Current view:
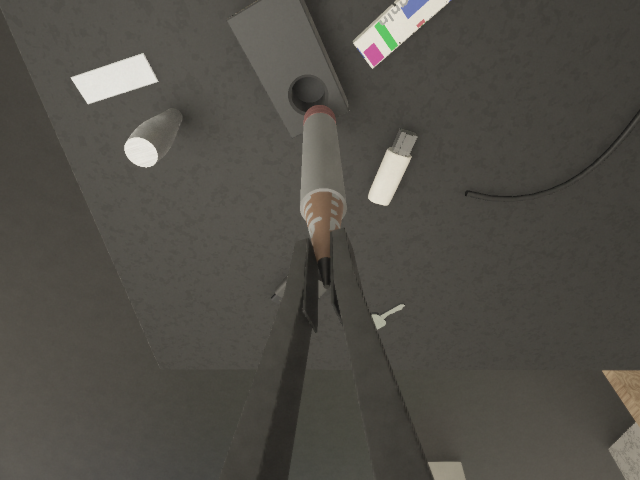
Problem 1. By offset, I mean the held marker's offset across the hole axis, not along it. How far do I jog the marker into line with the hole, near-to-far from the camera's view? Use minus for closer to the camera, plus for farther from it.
-11.4 mm
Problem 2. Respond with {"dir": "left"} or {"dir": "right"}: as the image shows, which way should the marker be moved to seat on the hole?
{"dir": "left"}
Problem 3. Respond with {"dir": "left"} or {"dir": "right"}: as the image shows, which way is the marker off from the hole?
{"dir": "right"}
